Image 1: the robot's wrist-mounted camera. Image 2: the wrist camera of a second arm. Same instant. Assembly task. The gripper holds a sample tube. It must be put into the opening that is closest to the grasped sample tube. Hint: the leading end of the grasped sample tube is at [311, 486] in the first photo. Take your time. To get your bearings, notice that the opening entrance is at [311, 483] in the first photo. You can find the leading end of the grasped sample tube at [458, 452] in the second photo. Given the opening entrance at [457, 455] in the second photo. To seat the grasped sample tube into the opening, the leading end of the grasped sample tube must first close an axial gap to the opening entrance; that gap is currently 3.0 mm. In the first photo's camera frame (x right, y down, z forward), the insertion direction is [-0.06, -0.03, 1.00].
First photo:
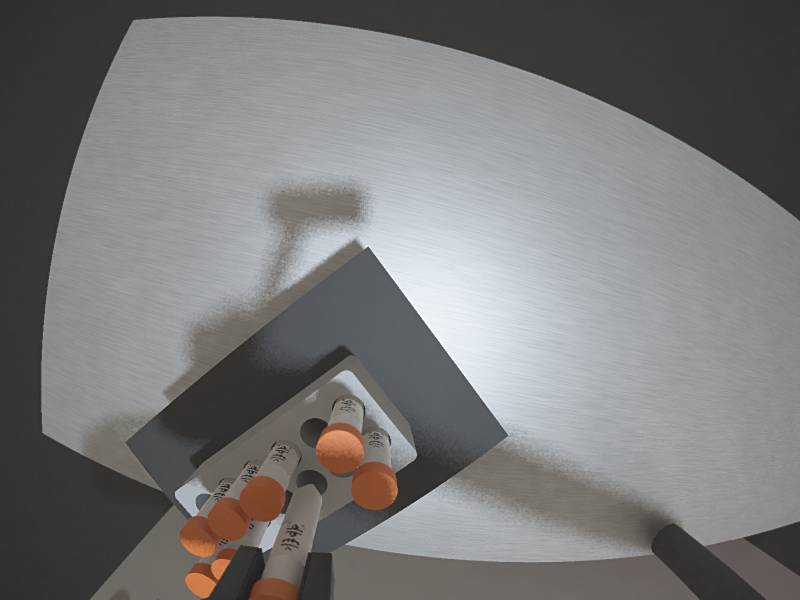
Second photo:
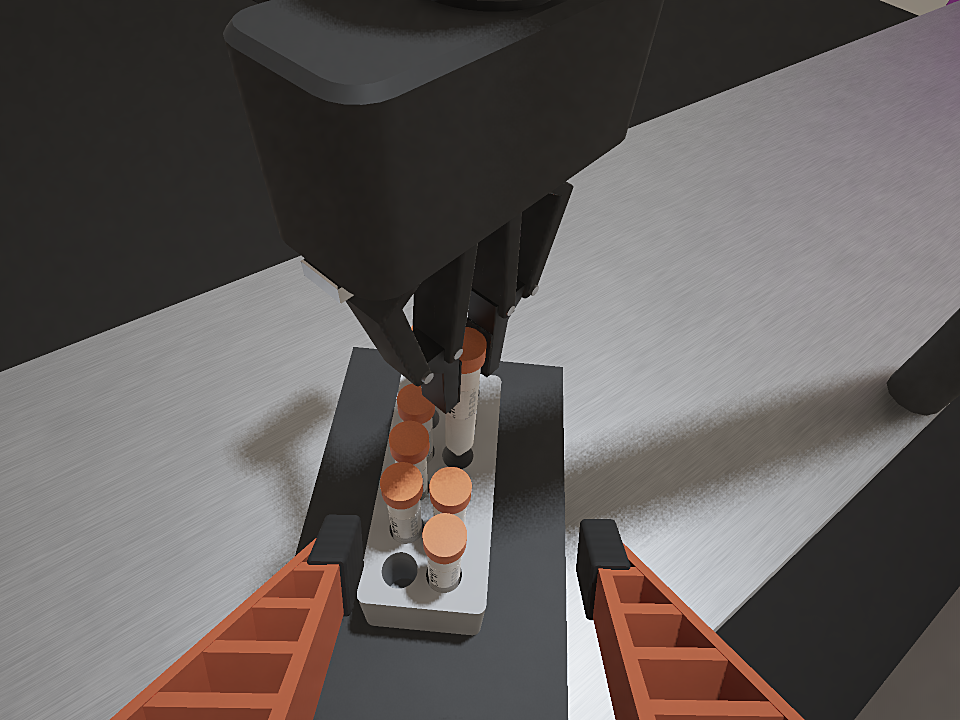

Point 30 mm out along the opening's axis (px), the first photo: [302, 513]
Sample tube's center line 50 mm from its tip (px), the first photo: [293, 543]
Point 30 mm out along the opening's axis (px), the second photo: [459, 426]
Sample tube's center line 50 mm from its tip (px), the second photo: [461, 400]
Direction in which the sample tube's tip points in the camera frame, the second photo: [-0.06, 0.61, 0.79]
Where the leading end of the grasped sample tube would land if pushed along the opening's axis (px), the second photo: [458, 455]
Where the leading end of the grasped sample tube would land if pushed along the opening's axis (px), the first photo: [312, 484]
